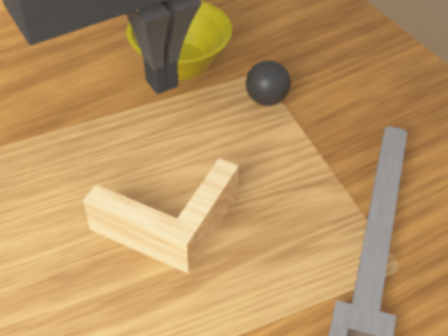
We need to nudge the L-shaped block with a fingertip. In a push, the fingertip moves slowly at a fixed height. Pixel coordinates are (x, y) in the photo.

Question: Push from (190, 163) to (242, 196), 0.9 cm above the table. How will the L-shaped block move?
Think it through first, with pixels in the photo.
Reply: In the photo, it goes mostly right.
The center of mass is at (171, 218). Projected to the push's height, it's at (171, 225).
The push's line passes above the center of mass.
Pushing right, above the center of mass, turns it clockwise.
Answer: It slides, and turns clockwise by about 25° (seen from above).
